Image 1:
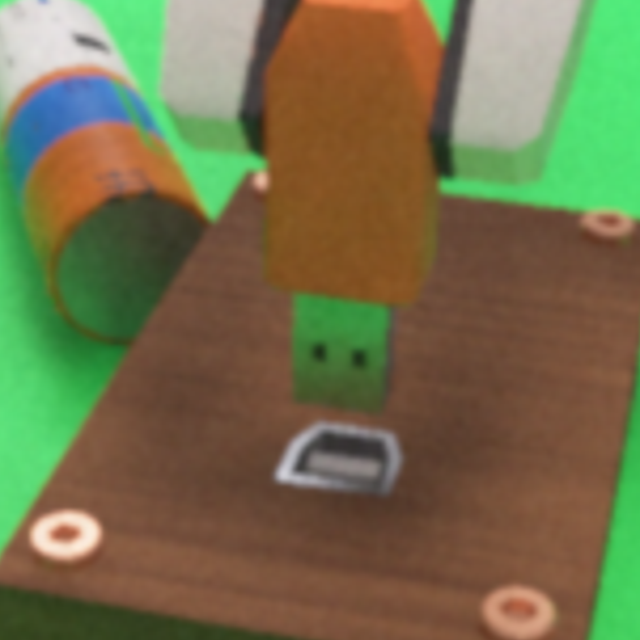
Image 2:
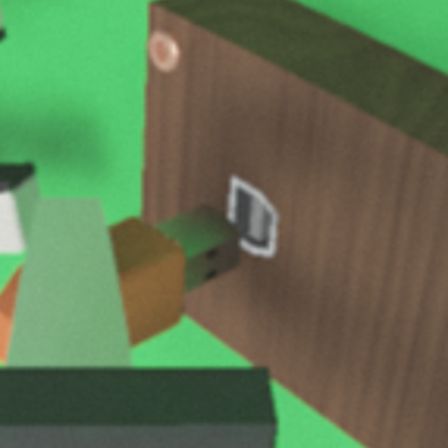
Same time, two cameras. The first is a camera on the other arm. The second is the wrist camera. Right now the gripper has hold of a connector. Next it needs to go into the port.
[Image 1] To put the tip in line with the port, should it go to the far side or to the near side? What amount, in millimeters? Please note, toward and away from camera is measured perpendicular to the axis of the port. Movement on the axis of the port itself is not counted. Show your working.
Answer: Image 1: tip at [345, 389], port at [344, 457]
Image 2: tip at [223, 237], port at [252, 220]
Let g be the gap along the axis, d the offset away from image 1's camera, and s the offset to the right in image 1
s ≈ 0.0 mm
In image 1 it looks 6.1 mm out along the axis: 0.81 g + 0.59 d = 6.1
In image 2 it looks 4.6 mm out along the axis: 0.79 g - 0.53 d + 0.3 s = 4.6
Solving: g = 6.6 mm, d = 1.2 mm
Final answer: Near side, 1.2 mm
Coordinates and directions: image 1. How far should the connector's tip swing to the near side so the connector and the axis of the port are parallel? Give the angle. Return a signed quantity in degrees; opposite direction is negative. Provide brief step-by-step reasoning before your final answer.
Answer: Tip at [345, 389]
30 mm back along its center line: [358, 74]
If it were straight, that would be at [349, 77]
The difference has a component of 3.1 px to the far side
At about 4.83 px/mm, that's 3.1 / 4.83 = 0.6 mm
Its rear end leans asin(0.6 / 30) = 1° that way, so its tip points to the near side
Final answer: -1
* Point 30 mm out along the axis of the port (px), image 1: [348, 157]
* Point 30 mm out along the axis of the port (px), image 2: [83, 293]
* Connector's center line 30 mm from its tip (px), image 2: [50, 320]
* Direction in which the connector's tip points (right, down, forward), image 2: [0.79, -0.38, 0.49]
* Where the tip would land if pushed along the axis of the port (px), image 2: [258, 222]
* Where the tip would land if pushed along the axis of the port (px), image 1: [344, 450]
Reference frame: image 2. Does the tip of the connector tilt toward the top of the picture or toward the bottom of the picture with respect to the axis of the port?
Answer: Up
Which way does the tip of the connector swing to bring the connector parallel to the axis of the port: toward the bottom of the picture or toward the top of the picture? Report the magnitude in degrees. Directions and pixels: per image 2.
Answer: Down, 2 degrees
